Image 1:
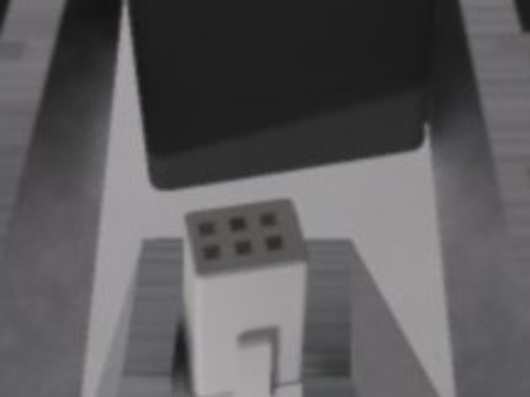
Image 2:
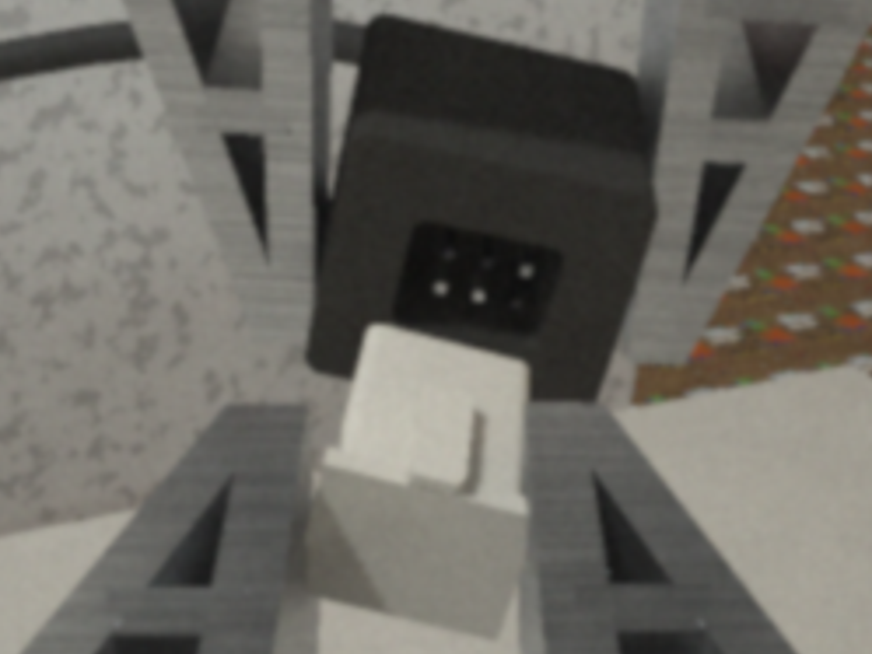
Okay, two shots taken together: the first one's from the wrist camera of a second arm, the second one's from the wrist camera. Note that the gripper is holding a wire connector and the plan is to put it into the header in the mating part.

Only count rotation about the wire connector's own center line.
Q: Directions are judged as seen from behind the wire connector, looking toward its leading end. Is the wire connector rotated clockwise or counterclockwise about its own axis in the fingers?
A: Clockwise
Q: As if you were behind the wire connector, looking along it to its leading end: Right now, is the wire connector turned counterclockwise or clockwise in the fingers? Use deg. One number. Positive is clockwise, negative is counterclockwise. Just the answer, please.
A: +15
